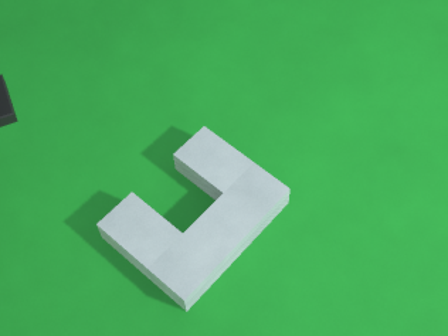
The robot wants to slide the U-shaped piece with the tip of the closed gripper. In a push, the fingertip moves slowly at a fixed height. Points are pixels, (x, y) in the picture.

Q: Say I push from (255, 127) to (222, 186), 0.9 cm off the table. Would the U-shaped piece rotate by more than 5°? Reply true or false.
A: false
